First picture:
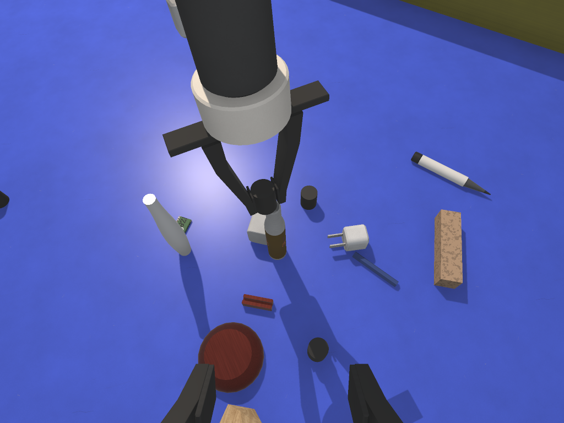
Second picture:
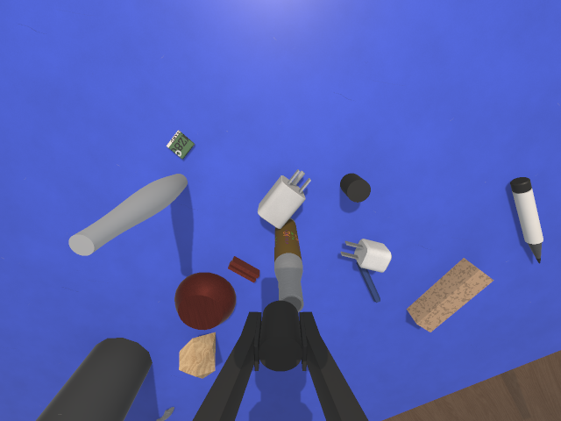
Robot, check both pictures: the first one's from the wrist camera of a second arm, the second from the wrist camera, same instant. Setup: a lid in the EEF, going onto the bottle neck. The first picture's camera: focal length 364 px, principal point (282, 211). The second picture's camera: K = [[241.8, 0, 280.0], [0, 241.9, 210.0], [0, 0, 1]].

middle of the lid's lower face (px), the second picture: (280, 315)
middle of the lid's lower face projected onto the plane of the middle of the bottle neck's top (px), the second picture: (280, 305)
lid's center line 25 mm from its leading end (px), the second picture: (280, 352)
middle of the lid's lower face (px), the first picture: (265, 205)
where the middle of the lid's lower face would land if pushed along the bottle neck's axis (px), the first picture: (266, 209)
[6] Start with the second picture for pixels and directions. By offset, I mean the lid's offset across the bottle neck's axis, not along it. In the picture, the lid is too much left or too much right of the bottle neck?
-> Too much left
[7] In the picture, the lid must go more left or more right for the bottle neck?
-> More right
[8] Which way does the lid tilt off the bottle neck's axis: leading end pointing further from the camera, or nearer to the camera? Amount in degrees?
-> further, 5°
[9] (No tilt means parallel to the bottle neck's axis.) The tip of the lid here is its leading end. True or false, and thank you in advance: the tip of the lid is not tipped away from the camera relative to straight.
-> False
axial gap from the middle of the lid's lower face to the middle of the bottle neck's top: 8 mm
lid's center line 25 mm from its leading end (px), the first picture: (262, 189)
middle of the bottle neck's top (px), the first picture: (272, 206)
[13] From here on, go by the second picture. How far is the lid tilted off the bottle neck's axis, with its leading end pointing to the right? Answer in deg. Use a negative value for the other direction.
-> 0
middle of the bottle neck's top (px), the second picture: (291, 304)
